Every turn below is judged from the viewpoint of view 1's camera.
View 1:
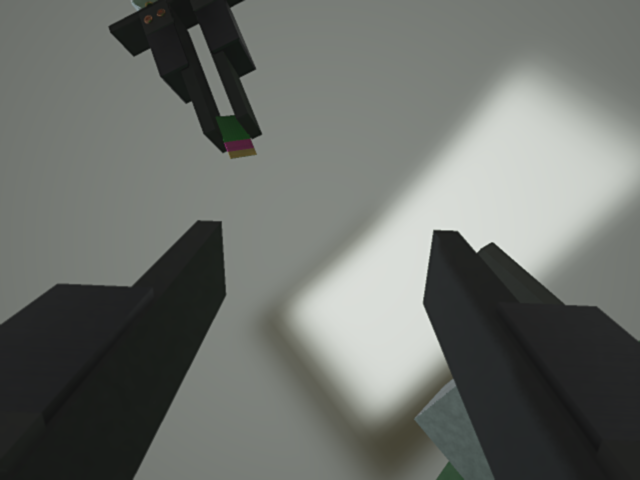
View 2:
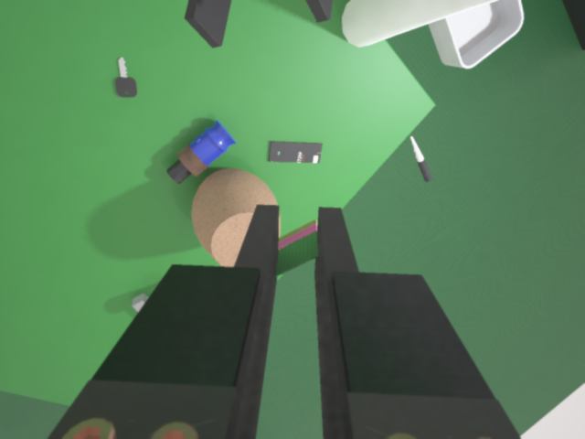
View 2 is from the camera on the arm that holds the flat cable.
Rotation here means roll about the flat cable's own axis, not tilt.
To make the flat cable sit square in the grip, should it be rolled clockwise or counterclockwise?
Counterclockwise

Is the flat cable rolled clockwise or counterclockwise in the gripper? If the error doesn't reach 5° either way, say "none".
Clockwise
